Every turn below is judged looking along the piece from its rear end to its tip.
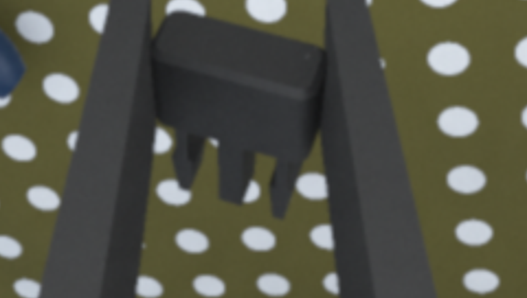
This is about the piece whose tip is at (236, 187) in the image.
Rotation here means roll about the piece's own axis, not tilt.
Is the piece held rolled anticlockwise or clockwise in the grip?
clockwise

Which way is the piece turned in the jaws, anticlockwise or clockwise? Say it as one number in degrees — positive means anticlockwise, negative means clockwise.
-19
